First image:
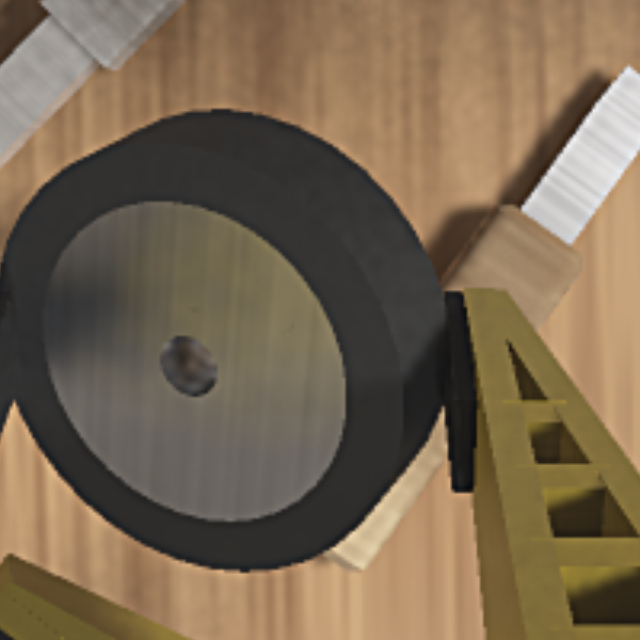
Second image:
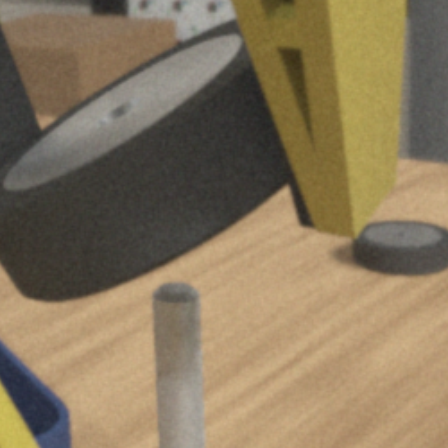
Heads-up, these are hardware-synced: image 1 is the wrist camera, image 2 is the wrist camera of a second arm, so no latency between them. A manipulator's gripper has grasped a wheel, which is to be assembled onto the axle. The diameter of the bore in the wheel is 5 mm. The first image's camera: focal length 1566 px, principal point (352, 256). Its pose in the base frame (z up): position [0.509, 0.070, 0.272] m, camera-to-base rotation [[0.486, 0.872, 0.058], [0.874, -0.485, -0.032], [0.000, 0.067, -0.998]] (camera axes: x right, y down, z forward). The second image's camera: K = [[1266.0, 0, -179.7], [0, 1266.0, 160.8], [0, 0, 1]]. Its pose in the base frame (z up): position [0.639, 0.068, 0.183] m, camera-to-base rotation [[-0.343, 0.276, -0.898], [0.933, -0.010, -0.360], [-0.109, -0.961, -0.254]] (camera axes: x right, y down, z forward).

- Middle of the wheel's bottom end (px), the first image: (250, 316)
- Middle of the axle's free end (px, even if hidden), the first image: (247, 297)
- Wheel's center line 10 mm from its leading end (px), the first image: (190, 364)
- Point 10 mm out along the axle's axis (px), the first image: (239, 309)
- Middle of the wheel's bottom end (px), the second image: (176, 199)
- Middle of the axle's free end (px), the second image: (175, 287)
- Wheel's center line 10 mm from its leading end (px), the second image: (120, 115)
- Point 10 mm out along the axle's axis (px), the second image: (171, 192)
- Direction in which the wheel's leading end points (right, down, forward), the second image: [0.57, 0.82, 0.09]
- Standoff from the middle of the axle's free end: 9.6 mm
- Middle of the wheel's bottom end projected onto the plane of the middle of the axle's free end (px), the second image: (179, 291)
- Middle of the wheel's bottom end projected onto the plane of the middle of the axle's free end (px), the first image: (257, 305)
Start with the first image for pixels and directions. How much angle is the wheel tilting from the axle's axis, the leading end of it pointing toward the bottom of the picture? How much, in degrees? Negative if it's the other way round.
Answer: -16
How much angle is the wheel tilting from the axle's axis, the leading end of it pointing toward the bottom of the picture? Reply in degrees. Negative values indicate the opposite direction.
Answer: -16
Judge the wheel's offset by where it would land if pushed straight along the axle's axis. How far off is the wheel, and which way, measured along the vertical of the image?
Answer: 0.6 mm toward the bottom
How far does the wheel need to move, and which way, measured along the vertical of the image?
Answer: 0.6 mm toward the top
